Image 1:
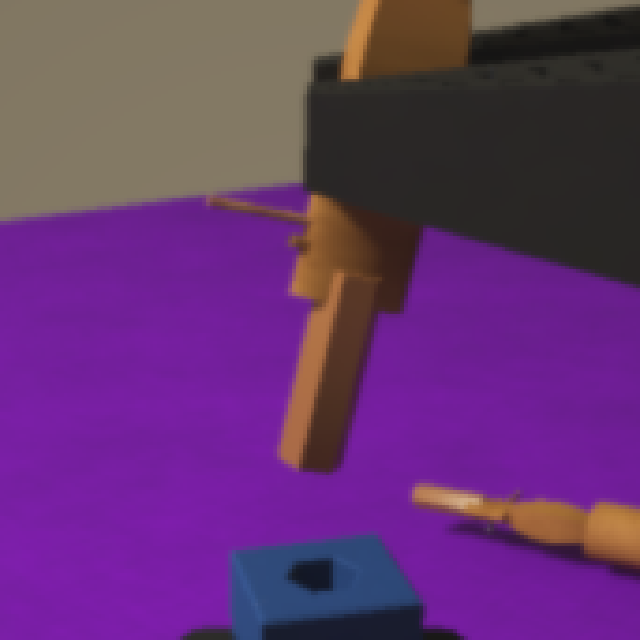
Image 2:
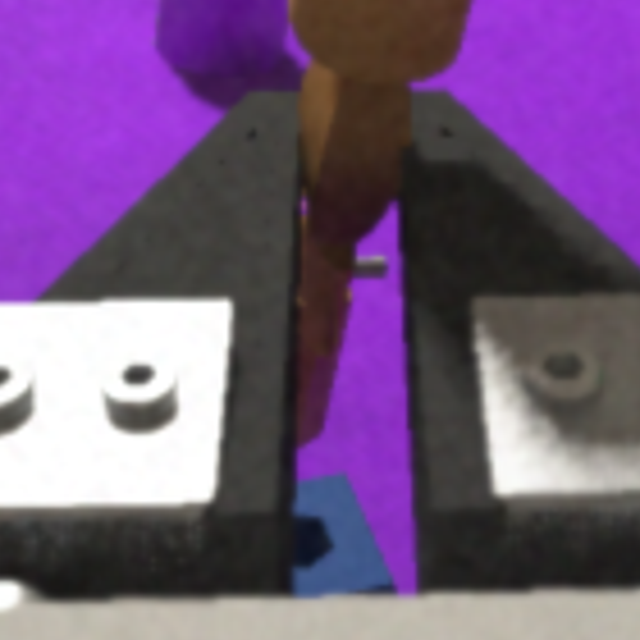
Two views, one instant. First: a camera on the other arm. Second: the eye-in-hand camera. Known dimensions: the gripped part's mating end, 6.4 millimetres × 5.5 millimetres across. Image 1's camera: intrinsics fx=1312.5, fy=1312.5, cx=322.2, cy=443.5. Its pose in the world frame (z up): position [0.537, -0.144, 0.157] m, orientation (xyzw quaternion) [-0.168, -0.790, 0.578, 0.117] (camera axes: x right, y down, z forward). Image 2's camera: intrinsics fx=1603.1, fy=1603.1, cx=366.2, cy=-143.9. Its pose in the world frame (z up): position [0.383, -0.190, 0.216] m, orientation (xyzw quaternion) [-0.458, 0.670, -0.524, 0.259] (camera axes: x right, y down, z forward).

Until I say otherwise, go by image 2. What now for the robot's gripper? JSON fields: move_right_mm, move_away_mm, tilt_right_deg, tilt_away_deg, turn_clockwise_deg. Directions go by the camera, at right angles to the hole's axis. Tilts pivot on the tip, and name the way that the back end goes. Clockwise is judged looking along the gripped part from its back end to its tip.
{"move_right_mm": 0.9, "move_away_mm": -1.3, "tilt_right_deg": -7, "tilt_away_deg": 12, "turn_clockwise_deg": -5}
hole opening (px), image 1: [323, 573]
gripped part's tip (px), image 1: [309, 463]
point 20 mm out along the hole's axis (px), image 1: [324, 384]
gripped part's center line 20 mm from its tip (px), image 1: [357, 256]
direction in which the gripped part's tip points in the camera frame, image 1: [-0.22, 0.93, 0.28]
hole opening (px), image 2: [296, 540]
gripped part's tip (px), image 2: [290, 424]
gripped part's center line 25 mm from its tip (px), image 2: [330, 233]
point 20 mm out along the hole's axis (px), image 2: [301, 365]
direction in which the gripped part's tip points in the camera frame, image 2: [-0.16, 0.84, 0.52]
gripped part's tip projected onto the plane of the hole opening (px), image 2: [287, 529]
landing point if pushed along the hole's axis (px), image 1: [309, 578]

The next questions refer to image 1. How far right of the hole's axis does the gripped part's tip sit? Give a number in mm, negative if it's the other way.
-1.4

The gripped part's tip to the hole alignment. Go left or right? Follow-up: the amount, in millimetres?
1.4 mm right

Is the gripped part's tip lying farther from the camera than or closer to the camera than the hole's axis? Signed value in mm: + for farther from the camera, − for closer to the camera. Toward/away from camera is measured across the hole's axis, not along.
-0.9

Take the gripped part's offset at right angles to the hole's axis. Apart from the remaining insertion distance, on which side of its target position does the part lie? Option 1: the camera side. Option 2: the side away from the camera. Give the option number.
1
